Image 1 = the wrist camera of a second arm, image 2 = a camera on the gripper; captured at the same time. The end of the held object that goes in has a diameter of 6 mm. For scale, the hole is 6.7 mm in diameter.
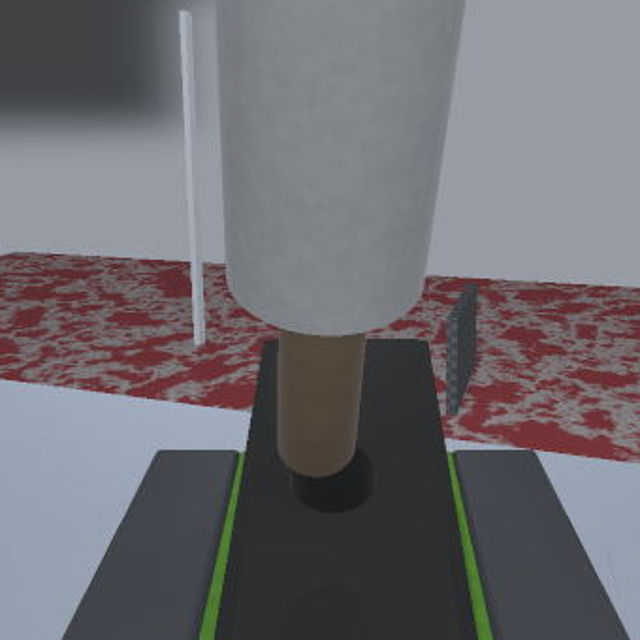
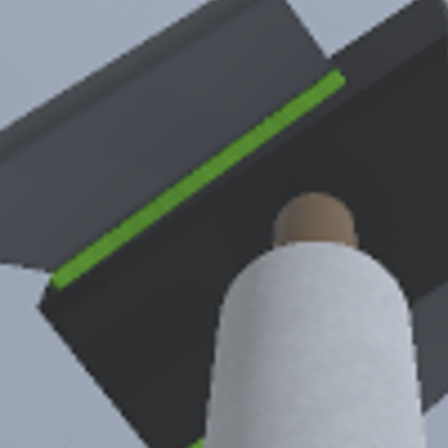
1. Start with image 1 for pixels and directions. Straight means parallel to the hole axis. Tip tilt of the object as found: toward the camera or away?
As found, the tip is tilted 2° away from the camera.
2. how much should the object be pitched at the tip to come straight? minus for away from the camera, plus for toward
+2°
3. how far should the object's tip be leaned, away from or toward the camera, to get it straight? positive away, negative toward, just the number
-2°
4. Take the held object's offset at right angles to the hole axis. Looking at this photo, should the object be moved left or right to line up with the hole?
It should be moved right.
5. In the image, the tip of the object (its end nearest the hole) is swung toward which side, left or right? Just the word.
left
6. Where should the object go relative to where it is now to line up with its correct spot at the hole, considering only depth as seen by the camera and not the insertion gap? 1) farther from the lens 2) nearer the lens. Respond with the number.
2
